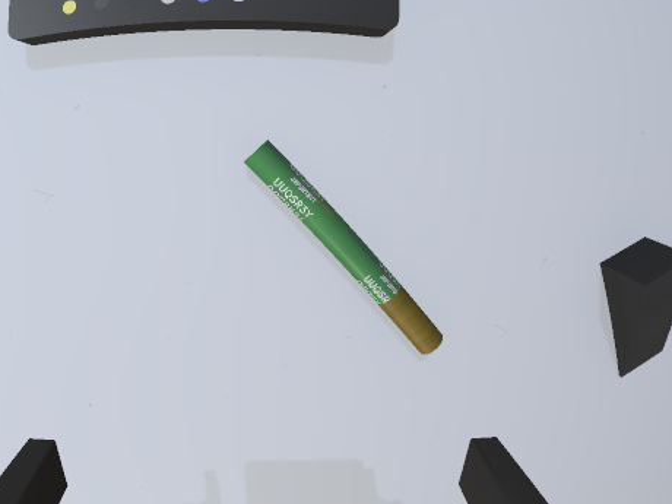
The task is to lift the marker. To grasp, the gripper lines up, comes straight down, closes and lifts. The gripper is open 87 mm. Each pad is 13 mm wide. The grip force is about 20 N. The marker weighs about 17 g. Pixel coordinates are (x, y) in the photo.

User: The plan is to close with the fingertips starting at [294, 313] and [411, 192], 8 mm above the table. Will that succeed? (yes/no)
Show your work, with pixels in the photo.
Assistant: Way in: clear.
The fingers overlap it by 9 mm from their tips.
Width at the pads: 16 mm
Once gripped, the pads press on it head-on.
Weight: about 17 g
Center of mass: [352, 253], 0 mm horizontally from the middle of where it's gripped
The pads can hold that.
Answer: yes
